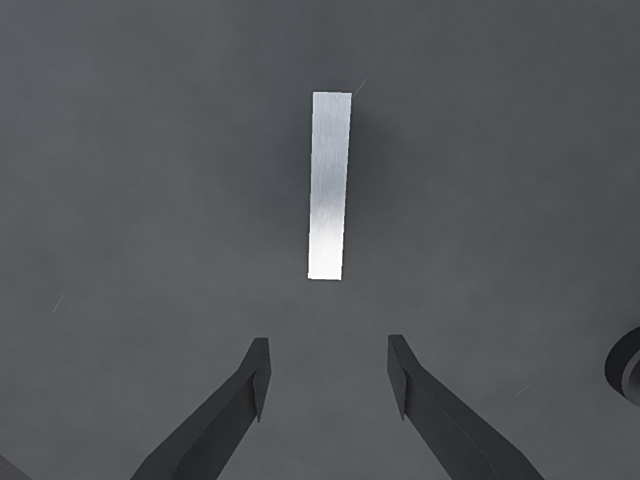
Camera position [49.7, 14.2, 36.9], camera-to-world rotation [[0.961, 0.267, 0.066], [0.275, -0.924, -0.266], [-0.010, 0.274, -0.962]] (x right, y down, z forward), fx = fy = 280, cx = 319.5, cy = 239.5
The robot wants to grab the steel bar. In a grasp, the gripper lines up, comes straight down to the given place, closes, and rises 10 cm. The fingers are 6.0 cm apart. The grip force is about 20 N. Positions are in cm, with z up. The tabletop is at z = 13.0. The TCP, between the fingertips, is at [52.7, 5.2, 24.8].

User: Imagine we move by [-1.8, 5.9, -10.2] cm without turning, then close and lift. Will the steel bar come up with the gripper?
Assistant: Yes

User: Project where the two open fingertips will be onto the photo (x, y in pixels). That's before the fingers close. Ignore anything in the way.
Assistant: [288, 205] and [363, 202]
